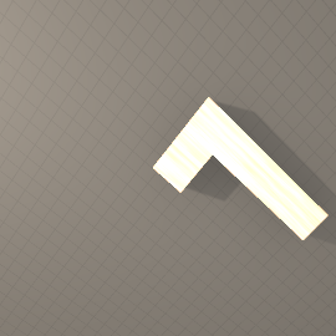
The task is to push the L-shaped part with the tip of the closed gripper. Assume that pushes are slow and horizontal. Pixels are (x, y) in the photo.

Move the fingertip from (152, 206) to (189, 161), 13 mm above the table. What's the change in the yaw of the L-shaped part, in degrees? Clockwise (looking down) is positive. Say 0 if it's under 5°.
19
